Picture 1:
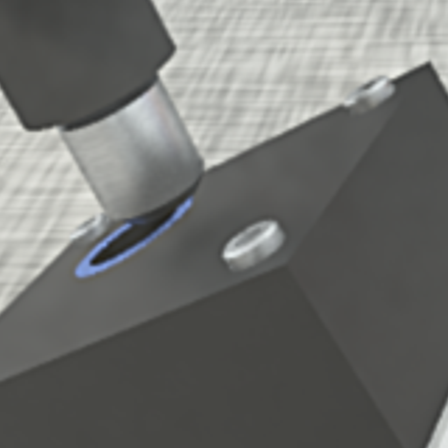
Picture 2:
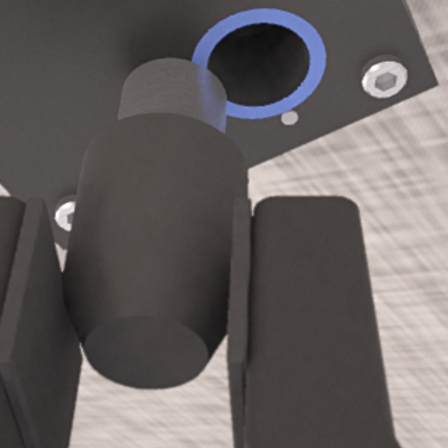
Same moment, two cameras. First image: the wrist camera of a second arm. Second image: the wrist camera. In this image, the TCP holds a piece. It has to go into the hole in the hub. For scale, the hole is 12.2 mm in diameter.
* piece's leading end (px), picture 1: (162, 202)
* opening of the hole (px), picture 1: (134, 235)
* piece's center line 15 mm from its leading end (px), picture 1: (94, 76)
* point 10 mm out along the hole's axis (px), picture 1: (83, 161)
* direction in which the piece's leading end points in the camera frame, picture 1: [0.42, 0.78, 0.46]
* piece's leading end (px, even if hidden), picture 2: (175, 90)
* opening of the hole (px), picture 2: (258, 65)
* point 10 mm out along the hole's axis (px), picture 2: (271, 122)
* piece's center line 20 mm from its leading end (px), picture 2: (161, 216)
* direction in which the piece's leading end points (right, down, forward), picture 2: [0.00, -0.76, 0.65]
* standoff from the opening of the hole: 2.9 mm
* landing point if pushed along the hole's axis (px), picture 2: (173, 74)
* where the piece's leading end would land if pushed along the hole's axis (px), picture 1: (177, 224)
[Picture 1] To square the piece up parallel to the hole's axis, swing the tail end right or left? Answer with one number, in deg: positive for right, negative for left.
-5
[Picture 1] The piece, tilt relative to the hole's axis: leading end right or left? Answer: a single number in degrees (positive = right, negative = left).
-5
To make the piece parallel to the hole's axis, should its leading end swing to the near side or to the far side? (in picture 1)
near side
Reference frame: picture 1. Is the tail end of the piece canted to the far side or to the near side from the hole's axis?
near side
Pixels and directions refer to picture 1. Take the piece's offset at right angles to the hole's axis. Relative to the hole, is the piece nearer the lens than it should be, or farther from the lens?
Nearer
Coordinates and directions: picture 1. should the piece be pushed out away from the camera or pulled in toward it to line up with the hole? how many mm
pushed out away from the camera, 8.8 mm
